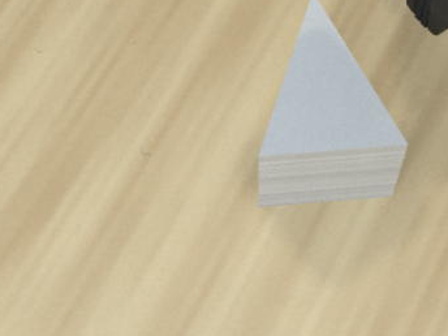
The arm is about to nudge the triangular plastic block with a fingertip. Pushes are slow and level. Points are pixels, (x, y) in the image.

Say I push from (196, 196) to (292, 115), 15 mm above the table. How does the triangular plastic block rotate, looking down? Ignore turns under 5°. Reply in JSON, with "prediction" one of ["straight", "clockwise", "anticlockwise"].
{"prediction": "straight"}
